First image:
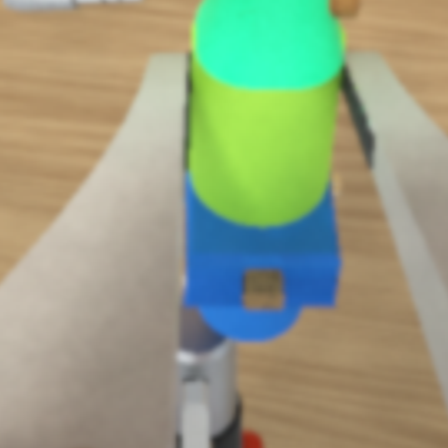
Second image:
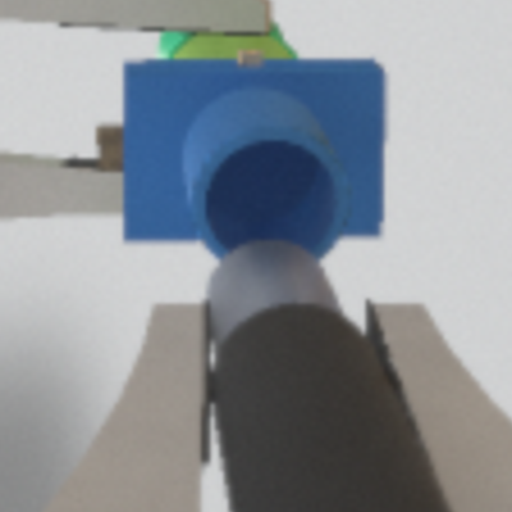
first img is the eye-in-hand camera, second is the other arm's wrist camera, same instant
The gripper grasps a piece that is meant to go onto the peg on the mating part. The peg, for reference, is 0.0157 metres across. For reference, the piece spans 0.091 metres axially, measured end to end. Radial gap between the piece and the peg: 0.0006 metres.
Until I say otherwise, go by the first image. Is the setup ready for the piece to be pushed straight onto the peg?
Not yet. Move the piece 10 mm to the left and 1 mm nearer to the camera. Then slide it straight on.

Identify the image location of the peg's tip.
x=196, y=322

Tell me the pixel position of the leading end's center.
x=249, y=294

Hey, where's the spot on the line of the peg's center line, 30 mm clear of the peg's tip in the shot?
x=194, y=221

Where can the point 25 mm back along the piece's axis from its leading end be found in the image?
x=256, y=207

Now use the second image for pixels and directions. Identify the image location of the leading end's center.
x=271, y=203

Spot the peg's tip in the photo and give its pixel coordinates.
x=267, y=296

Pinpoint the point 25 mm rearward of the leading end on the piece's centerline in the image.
x=253, y=154

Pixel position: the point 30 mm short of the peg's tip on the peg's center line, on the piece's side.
x=246, y=231

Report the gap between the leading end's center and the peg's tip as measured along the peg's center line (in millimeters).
7

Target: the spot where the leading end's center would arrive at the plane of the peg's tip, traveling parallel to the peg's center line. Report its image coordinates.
x=277, y=218

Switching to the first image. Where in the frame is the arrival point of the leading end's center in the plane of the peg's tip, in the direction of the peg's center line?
x=249, y=316
